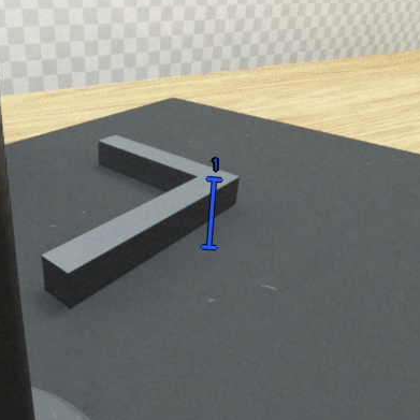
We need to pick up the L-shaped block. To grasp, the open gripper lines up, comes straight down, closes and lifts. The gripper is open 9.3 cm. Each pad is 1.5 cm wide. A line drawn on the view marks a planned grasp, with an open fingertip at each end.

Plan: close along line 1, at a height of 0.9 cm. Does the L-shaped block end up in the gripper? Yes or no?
No
